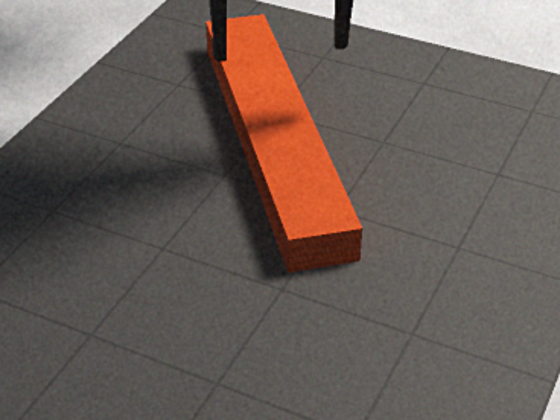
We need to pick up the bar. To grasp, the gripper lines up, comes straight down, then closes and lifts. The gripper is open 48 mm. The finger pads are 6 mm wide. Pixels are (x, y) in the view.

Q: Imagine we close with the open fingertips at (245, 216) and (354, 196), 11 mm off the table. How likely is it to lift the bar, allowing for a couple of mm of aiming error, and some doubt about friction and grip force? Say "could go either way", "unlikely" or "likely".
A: likely
